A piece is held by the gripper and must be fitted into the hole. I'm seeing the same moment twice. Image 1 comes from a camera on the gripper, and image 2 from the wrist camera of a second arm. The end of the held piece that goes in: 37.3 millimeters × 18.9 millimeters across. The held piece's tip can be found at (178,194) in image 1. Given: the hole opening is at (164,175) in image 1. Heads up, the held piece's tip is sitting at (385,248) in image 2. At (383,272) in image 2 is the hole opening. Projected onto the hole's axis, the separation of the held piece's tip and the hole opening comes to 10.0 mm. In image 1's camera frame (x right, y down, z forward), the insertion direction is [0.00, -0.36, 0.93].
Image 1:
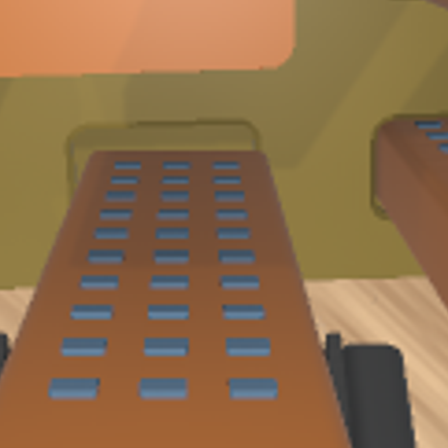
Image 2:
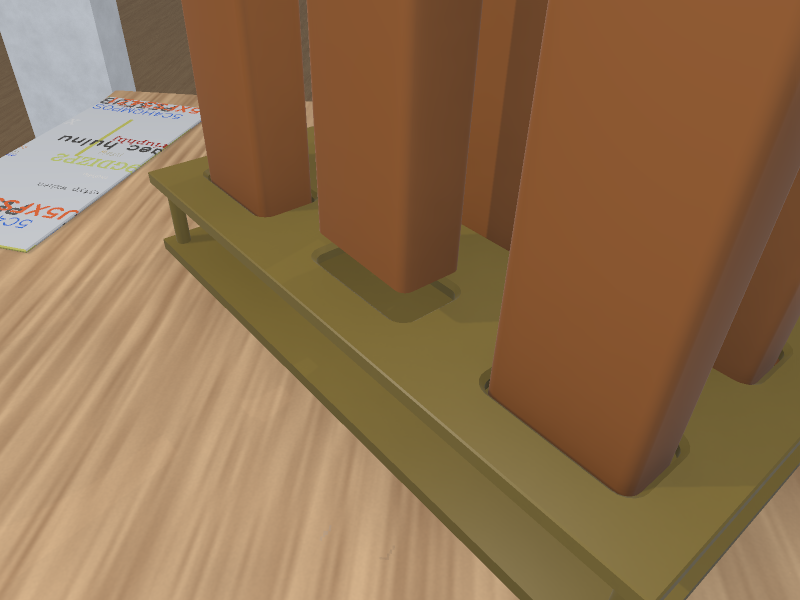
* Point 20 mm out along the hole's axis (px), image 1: (162,198)
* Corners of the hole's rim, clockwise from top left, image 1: (70,130), (255,125), (256,219), (77,224)
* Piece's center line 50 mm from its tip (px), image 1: (174,265)
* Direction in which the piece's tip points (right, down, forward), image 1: [0.00, -0.36, 0.93]
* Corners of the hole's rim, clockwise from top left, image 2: (311,254), (369,230), (461,292), (401,323)
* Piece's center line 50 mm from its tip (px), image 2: (388,48)
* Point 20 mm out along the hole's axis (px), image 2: (384,207)
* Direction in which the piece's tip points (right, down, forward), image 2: [-0.03, 0.80, 0.60]
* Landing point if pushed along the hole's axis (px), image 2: (385,279)
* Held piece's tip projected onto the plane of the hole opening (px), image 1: (178,183)
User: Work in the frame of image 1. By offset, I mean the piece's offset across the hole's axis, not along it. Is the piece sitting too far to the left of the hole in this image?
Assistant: No
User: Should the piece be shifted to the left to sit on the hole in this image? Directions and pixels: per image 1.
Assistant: Yes
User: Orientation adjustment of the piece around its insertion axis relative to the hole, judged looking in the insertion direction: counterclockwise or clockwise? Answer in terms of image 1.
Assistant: counterclockwise
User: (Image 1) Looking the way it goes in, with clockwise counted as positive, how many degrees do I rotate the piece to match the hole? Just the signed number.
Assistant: -2
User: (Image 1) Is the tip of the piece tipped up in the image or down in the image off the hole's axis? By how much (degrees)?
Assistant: 0°
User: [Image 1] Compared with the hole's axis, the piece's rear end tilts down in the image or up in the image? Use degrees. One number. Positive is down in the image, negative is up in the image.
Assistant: 0
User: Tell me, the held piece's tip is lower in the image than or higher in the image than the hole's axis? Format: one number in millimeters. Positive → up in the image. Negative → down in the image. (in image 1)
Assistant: -2
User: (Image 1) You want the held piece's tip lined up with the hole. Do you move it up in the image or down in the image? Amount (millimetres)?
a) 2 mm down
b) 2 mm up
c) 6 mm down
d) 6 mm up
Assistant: b
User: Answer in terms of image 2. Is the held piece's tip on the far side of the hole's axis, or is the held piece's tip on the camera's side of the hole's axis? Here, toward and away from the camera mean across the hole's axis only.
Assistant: Camera's side
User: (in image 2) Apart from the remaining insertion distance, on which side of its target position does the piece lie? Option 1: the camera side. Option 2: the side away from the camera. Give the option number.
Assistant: 1
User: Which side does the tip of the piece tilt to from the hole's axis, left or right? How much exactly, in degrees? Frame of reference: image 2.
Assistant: 0°
